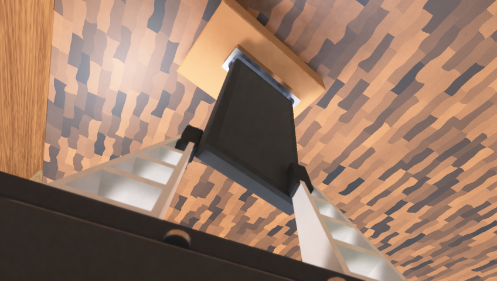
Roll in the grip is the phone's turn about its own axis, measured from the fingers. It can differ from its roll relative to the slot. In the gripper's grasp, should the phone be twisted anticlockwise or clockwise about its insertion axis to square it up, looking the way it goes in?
Anticlockwise

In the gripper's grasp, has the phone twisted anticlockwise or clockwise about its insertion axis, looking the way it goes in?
Clockwise

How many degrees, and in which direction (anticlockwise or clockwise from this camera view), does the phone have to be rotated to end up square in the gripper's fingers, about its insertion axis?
18°, anticlockwise
